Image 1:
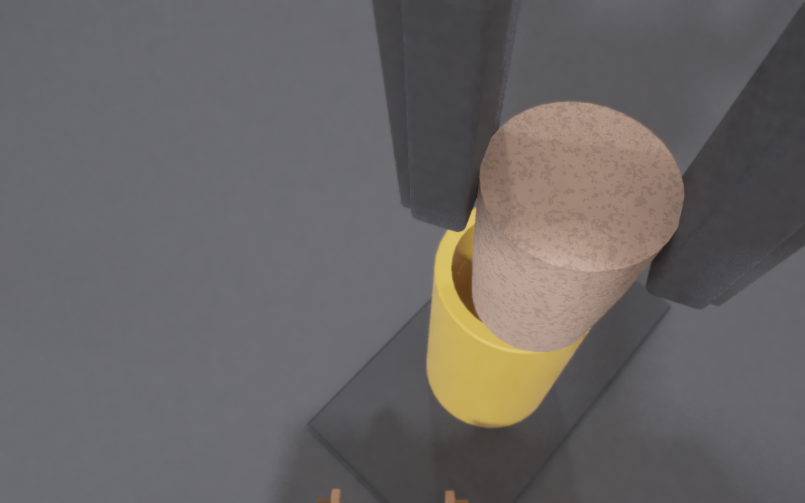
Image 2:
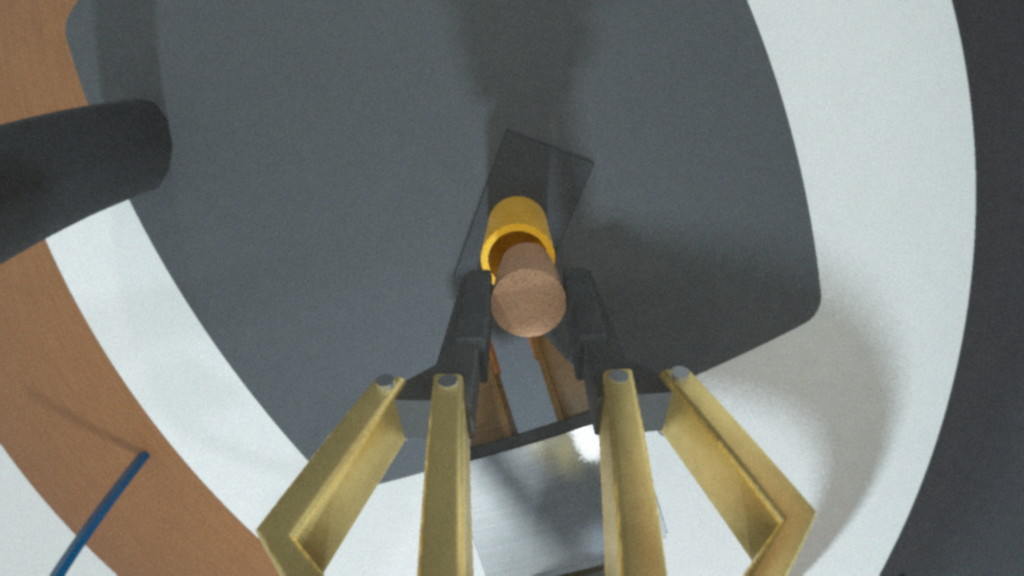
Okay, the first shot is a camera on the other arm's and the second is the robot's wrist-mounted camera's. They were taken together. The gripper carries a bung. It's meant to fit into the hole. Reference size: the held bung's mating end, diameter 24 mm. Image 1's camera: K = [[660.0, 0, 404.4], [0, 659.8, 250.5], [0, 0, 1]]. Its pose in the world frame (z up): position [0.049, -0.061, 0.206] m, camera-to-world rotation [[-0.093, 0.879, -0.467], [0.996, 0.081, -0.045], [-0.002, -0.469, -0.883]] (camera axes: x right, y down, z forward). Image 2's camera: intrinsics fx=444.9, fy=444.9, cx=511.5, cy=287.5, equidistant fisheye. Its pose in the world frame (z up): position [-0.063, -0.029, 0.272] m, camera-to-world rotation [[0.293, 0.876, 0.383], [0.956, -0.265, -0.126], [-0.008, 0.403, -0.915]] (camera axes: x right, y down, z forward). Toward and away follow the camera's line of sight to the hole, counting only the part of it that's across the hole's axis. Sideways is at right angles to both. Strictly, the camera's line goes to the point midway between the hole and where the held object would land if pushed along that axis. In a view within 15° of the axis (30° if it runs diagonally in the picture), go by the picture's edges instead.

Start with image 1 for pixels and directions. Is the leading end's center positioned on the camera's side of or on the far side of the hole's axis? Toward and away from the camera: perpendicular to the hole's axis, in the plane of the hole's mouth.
camera's side
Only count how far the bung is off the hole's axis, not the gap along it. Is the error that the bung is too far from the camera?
No
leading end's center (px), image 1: (534, 292)
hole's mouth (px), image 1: (521, 270)
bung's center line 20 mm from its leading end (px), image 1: (558, 235)
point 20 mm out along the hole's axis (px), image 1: (542, 210)
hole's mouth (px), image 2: (518, 259)
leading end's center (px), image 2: (526, 267)
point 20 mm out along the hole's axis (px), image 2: (518, 279)
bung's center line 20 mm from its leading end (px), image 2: (527, 287)
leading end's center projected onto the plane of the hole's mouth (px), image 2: (526, 267)
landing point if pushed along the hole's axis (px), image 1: (534, 293)
